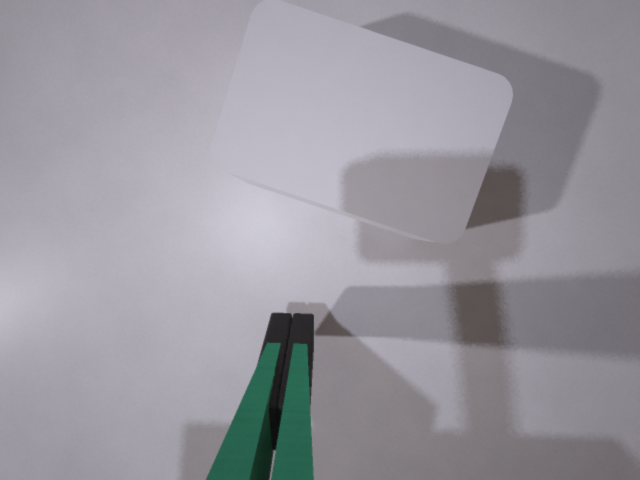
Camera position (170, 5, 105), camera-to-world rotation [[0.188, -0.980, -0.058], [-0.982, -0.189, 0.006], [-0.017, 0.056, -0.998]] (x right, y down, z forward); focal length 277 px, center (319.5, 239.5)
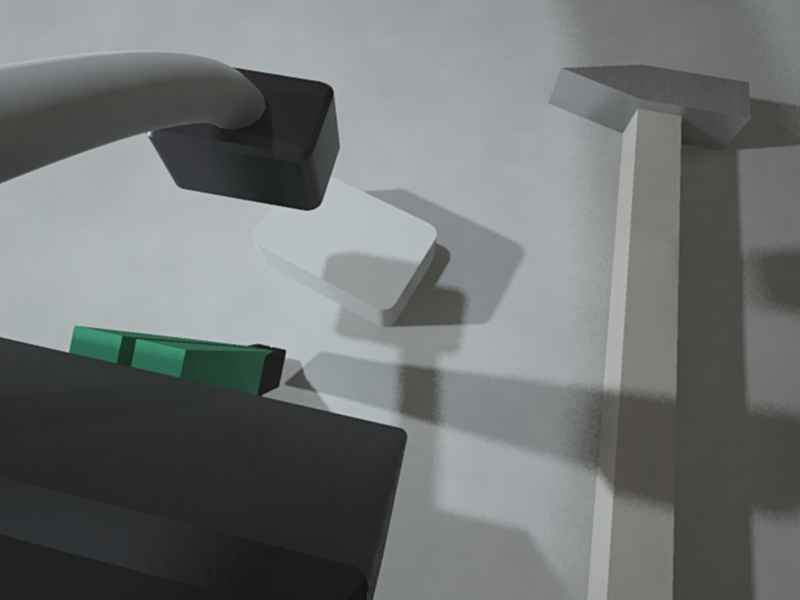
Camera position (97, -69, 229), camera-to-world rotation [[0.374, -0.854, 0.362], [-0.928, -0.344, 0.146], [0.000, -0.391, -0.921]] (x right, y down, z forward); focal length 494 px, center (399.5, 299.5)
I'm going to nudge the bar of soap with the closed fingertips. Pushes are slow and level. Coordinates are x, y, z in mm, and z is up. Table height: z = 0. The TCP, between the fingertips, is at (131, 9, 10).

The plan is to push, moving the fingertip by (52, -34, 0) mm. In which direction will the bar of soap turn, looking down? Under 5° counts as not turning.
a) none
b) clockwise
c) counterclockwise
c
